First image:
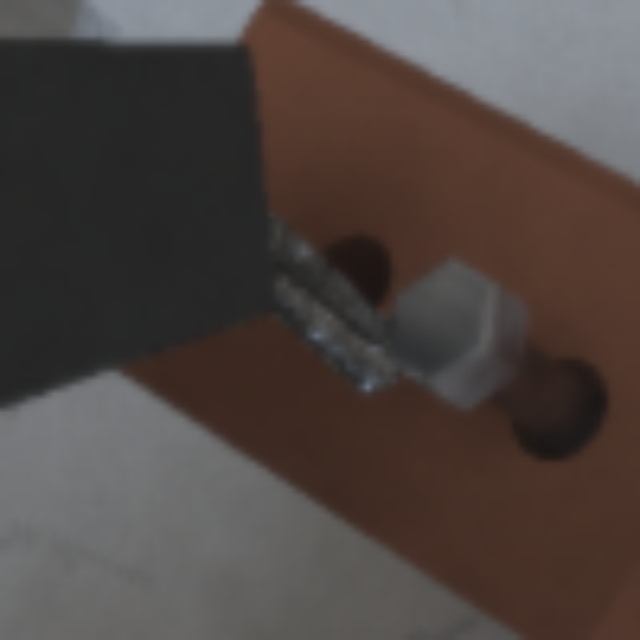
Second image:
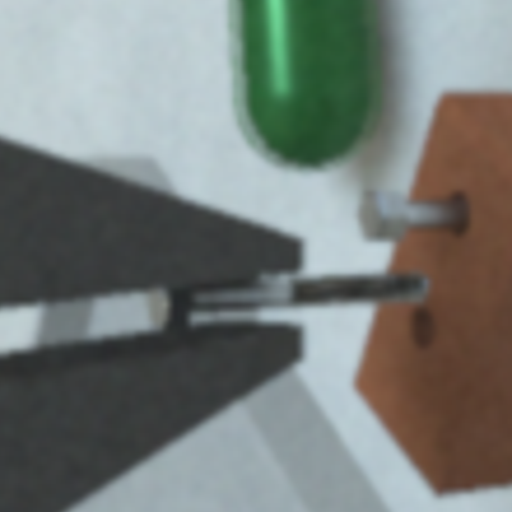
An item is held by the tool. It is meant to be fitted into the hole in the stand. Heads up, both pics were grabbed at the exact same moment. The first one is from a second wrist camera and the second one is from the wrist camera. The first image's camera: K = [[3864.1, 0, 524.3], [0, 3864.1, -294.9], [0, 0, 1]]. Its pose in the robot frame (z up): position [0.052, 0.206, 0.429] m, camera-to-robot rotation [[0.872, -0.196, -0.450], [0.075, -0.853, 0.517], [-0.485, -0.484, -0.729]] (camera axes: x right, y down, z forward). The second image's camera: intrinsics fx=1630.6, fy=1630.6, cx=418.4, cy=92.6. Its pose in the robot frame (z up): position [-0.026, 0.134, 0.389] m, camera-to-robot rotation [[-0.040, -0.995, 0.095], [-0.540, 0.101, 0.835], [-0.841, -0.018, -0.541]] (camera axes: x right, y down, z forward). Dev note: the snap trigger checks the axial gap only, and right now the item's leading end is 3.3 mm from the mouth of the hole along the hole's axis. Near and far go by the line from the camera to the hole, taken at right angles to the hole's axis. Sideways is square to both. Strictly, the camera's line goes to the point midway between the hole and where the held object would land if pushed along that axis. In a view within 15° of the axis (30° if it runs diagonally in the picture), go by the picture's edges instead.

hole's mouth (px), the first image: [347, 283]
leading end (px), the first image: [379, 361]
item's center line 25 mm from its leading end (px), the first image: [36, 47]
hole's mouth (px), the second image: [422, 327]
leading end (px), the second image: [422, 286]
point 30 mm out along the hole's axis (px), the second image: [136, 347]
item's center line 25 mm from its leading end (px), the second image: [167, 299]
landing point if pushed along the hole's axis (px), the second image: [451, 284]
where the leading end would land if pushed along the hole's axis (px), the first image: [420, 390]
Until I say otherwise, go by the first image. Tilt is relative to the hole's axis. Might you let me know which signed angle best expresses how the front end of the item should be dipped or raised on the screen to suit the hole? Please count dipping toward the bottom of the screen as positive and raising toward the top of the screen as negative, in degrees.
-5°
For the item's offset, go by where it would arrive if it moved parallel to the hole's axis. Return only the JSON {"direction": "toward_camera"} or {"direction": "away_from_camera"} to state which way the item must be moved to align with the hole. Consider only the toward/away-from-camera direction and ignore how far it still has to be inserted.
{"direction": "away_from_camera"}
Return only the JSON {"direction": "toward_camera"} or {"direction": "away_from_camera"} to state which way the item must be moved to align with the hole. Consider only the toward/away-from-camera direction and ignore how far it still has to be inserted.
{"direction": "away_from_camera"}
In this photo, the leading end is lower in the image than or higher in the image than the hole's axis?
lower
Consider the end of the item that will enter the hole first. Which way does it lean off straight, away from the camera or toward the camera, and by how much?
Toward the camera, 3°
